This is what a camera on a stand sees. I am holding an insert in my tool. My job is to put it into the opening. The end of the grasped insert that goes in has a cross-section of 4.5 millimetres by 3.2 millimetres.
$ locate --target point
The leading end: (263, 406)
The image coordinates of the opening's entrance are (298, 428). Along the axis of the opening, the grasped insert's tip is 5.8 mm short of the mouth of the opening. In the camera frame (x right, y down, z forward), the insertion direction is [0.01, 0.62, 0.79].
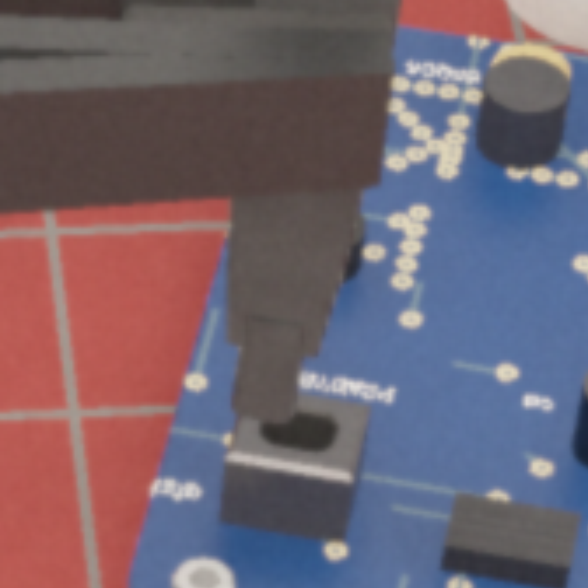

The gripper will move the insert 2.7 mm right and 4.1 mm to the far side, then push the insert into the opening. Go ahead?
No. Tilt the insert's top 2° left and 3° to the near side, pivoting on its leading end. Twist it 3° clockwise, as seen from its top. Then make that move, and guide it straight in.

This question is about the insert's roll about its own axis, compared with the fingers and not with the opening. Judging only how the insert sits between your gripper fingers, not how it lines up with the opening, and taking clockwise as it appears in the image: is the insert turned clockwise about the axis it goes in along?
Yes

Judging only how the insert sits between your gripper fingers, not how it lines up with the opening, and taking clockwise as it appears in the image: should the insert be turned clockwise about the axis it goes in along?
No

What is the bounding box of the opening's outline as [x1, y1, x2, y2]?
[261, 406, 336, 450]

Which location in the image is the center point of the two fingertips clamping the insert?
(383, 50)

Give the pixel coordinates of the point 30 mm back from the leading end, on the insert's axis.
(318, 56)

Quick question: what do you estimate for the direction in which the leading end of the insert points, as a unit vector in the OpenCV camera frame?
[-0.04, 0.65, 0.76]

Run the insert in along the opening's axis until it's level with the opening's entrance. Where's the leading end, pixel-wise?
(256, 465)

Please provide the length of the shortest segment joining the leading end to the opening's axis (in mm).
4.9 mm
